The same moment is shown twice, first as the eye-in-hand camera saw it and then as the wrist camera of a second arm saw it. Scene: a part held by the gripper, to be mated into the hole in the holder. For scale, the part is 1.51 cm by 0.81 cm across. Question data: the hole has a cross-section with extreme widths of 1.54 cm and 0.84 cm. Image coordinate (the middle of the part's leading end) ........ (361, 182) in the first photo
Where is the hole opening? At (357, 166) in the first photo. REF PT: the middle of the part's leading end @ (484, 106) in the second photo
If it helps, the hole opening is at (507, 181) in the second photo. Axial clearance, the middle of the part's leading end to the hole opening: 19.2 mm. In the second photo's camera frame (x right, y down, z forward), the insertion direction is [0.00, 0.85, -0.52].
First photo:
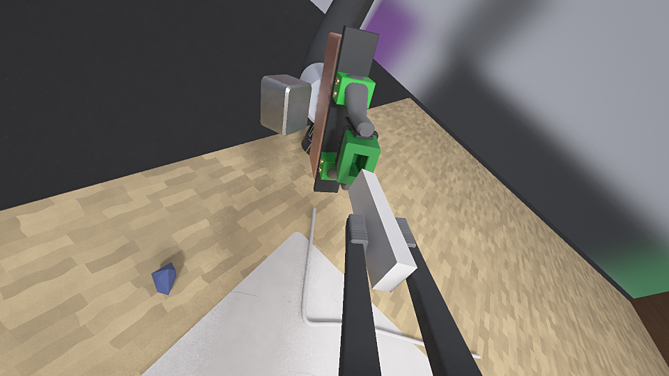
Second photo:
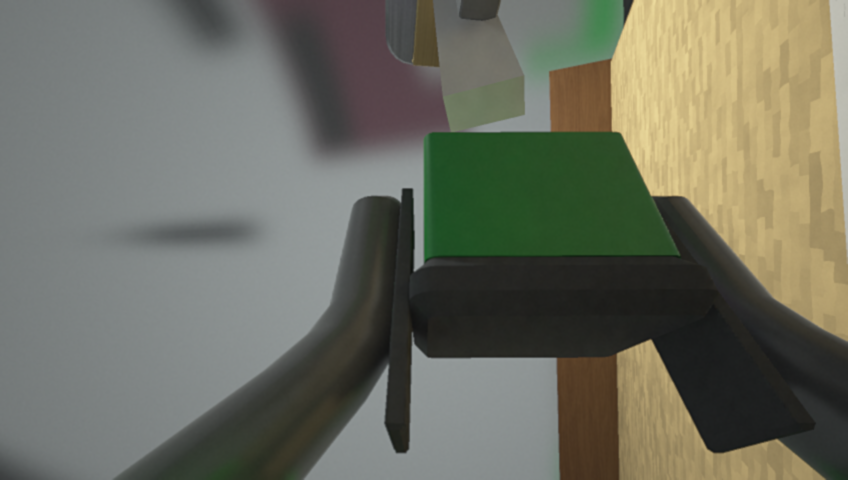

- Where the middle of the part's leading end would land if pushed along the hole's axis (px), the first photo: (358, 164)
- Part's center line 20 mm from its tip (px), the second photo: (473, 60)

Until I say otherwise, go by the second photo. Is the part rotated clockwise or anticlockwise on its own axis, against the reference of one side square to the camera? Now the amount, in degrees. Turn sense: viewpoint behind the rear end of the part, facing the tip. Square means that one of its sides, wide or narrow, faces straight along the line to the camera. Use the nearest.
Anticlockwise, 6°

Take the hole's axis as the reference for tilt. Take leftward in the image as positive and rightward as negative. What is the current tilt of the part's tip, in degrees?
-3°
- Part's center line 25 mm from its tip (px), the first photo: (372, 214)
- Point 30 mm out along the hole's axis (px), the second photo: (487, 74)
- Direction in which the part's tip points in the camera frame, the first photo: [-0.10, -0.58, 0.81]
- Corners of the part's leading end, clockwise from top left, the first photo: (361, 168), (375, 173), (360, 195), (347, 190)

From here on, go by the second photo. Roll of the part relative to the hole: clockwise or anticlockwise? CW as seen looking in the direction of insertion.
Clockwise
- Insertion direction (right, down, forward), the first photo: [0.01, -0.58, 0.81]

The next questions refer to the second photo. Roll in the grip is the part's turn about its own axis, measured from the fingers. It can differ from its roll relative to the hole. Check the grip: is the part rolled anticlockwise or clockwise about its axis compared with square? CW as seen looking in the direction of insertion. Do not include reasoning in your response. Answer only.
Clockwise
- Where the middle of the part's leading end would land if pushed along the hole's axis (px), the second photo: (497, 180)

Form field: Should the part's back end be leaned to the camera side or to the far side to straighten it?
The back end should be leaned 6° to the camera side.

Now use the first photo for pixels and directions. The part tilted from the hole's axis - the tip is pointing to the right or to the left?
Left

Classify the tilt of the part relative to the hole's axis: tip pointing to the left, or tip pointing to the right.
Left
